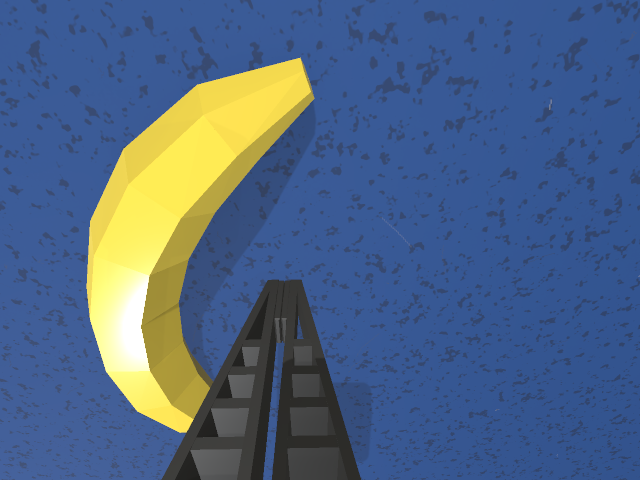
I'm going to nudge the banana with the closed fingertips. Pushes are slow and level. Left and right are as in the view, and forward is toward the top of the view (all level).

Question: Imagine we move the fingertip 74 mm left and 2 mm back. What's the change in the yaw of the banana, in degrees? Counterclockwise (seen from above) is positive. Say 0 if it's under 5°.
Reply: 23

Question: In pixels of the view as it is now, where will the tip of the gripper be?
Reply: (66, 298)
